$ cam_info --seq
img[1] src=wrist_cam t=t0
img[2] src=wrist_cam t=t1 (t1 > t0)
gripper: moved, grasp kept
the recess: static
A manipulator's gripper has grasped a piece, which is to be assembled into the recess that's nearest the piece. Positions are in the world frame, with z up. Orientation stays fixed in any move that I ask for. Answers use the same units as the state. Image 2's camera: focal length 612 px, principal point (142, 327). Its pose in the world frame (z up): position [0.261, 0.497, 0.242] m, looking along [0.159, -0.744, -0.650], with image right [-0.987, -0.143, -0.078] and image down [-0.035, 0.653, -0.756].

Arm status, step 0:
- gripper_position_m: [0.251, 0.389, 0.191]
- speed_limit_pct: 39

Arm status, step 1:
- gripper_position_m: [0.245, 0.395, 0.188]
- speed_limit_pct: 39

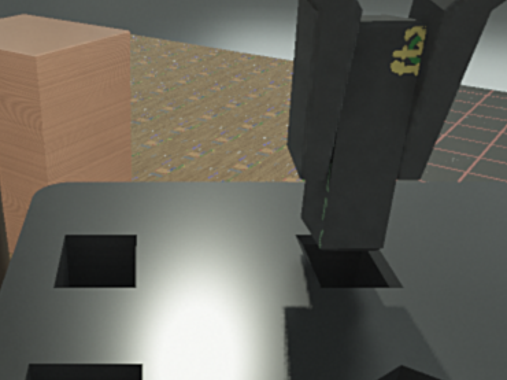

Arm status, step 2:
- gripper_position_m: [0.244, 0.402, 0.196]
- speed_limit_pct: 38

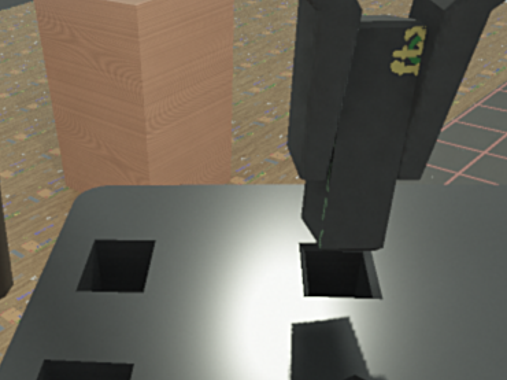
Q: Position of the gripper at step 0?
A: [0.251, 0.389, 0.191]
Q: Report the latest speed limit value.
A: 38%
